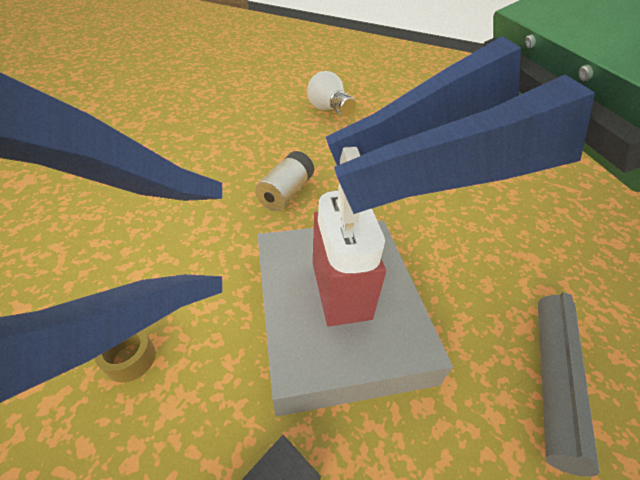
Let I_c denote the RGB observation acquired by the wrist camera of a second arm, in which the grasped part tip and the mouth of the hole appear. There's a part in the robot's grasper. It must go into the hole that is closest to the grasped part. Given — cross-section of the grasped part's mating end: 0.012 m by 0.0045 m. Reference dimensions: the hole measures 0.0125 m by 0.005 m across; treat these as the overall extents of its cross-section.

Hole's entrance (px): (348,235)
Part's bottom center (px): (346,229)
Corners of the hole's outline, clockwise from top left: (341,227), (350,226), (356,243), (346,244)
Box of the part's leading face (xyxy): [340, 221, 352, 238]

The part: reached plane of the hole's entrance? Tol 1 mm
No
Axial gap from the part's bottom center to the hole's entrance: 3.0 mm
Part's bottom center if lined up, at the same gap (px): (348,231)
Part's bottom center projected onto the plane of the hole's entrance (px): (345,233)

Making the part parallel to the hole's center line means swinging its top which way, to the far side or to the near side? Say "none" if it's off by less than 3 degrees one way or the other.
none

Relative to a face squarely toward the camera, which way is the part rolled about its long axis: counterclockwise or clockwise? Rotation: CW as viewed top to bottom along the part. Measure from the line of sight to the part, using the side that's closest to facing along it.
Counterclockwise
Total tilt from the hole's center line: 2 degrees
